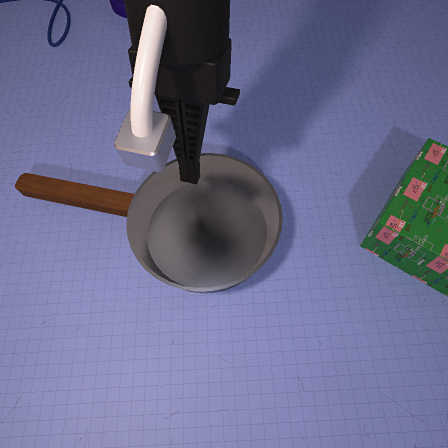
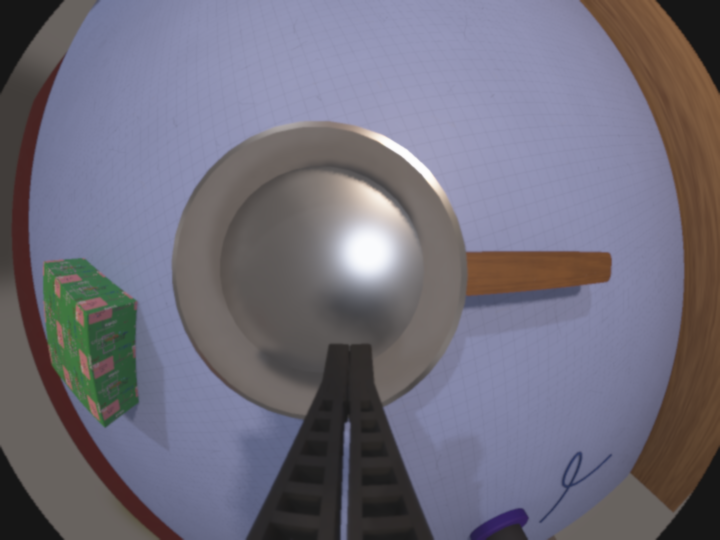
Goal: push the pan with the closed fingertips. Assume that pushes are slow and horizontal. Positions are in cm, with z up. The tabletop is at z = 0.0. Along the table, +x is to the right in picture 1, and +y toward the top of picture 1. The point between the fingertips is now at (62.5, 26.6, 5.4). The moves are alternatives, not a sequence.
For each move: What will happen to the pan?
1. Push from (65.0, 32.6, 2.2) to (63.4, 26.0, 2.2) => It slides along with almost no turn.
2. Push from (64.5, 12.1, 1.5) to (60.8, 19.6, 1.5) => It slides, and turns clockwise by about 20° (seen from above).
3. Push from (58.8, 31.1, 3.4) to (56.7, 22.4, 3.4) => It slides, and turns counterclockwise by about 30° (seen from above).
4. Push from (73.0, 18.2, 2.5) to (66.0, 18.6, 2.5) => It slides, and turns clockwise by about 15° (seen from above).
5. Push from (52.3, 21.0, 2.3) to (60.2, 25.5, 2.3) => It slides, and turns clockwise by about 25° (seen from above).
